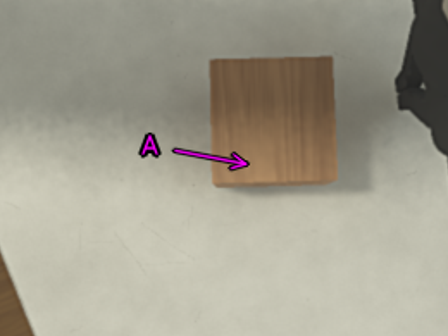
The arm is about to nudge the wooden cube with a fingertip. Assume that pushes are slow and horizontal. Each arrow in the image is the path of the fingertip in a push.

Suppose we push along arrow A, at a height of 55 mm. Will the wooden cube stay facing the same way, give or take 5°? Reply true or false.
false
